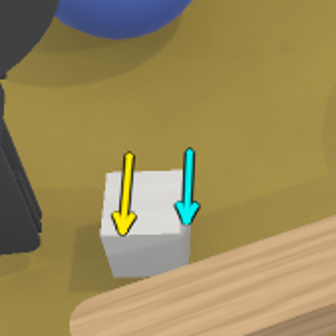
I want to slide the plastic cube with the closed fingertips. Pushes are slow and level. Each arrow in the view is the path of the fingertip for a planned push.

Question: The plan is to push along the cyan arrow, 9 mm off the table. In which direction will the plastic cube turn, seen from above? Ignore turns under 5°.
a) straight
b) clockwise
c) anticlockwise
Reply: b

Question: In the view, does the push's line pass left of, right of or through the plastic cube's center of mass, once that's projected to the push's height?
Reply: Right of it

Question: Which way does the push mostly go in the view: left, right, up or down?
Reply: down

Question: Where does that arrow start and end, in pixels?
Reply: From (189, 152) to (186, 220)
